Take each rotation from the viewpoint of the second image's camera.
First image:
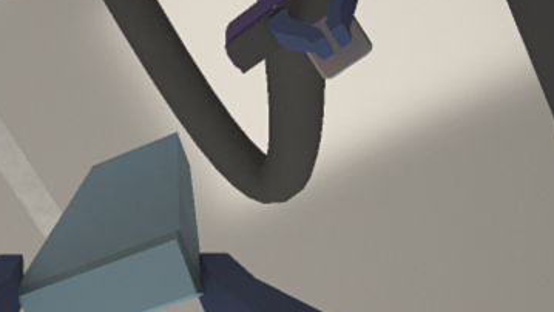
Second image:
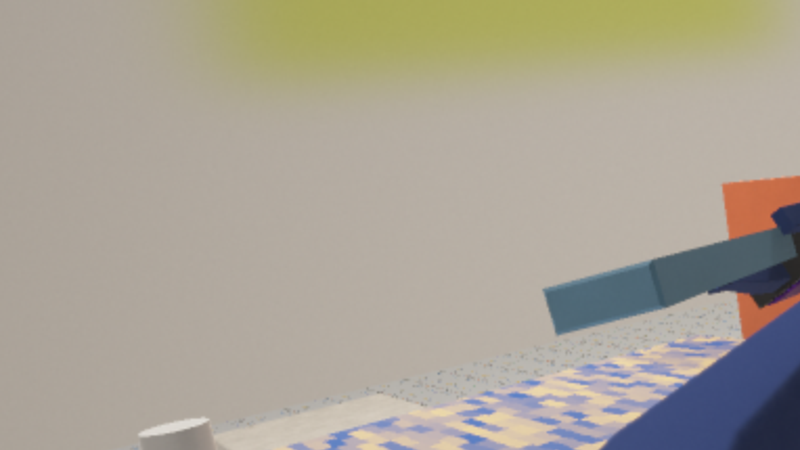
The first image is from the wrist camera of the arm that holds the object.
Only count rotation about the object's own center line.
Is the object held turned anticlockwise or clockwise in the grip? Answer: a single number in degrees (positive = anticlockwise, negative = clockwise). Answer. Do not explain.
-22
